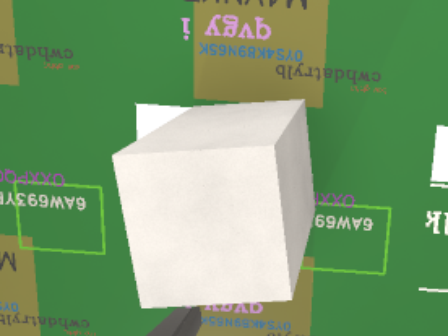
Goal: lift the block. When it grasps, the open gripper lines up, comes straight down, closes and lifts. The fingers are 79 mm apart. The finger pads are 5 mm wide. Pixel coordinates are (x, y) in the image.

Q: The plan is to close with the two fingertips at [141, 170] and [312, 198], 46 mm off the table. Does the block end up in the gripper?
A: Yes.
